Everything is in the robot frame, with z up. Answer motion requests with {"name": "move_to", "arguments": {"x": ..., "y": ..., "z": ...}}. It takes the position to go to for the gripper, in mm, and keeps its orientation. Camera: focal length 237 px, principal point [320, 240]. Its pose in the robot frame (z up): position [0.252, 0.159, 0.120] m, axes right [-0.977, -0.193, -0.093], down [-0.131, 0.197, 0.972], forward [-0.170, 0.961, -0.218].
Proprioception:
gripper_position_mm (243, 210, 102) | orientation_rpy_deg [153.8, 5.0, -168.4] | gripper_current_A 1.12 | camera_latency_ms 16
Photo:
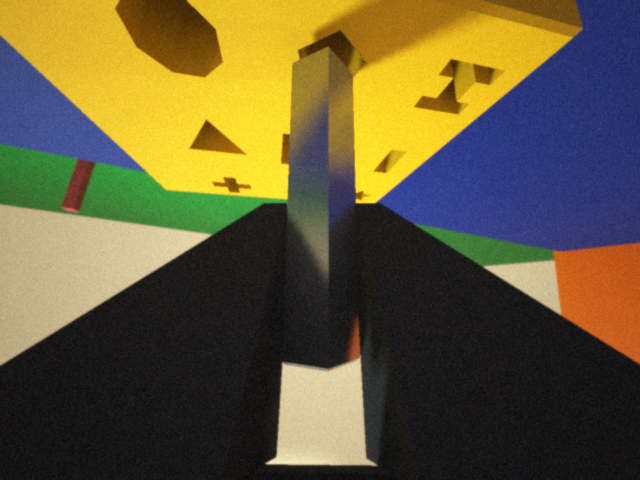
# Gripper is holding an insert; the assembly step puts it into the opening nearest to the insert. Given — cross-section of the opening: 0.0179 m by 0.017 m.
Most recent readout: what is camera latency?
16 ms
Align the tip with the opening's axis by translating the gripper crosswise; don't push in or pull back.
{"name": "move_to", "arguments": {"x": 240, "y": 212, "z": 102}}
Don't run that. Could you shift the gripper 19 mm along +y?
{"name": "move_to", "arguments": {"x": 243, "y": 229, "z": 102}}
